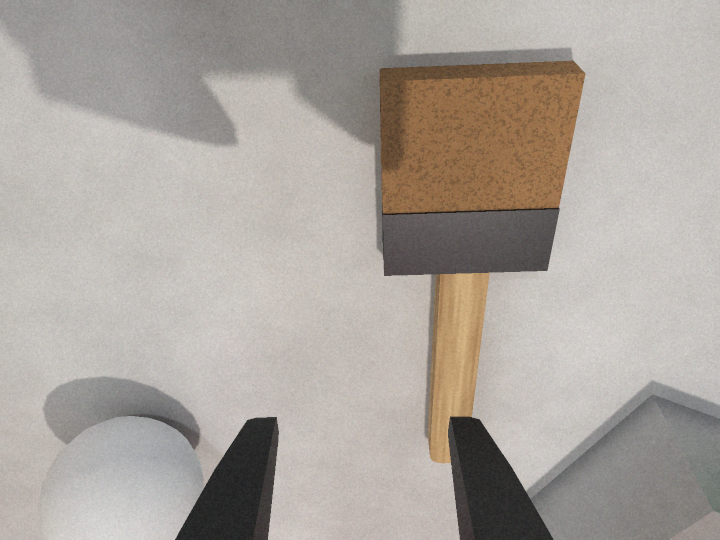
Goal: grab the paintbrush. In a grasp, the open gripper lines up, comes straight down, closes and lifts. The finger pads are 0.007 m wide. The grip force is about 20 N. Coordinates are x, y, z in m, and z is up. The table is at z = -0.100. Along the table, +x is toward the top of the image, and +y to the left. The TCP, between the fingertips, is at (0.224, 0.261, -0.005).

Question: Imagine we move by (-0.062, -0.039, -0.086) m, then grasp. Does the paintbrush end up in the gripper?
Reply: Yes

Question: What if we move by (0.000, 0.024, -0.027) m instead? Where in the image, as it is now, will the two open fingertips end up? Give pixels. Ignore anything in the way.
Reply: (198, 340) and (345, 340)

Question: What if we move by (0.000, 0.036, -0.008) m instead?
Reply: (132, 396) and (294, 395)

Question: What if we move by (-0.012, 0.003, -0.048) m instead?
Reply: (288, 322) and (415, 321)

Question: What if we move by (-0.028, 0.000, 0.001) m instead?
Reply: (286, 496) and (439, 496)

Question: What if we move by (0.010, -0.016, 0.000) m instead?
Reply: (347, 394) and (527, 393)

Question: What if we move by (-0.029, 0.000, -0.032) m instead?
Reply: (298, 397) and (426, 397)

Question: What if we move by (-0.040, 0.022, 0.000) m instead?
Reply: (210, 518) and (354, 517)
